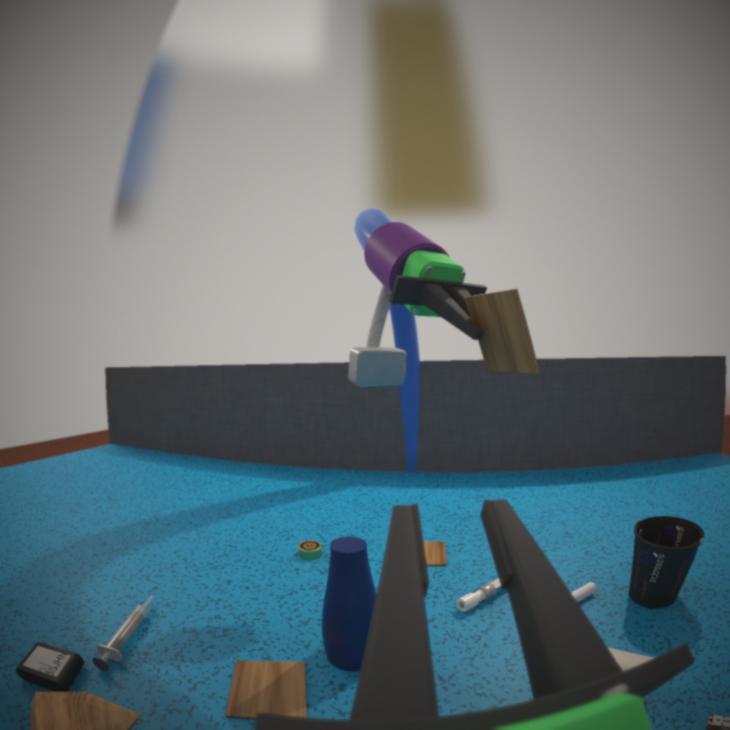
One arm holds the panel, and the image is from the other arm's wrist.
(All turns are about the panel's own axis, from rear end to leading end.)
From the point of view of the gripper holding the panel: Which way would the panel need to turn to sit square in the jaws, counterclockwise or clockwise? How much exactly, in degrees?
Counterclockwise, 22°

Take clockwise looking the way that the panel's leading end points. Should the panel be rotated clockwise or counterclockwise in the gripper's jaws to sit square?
Counterclockwise

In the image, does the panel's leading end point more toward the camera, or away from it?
Toward
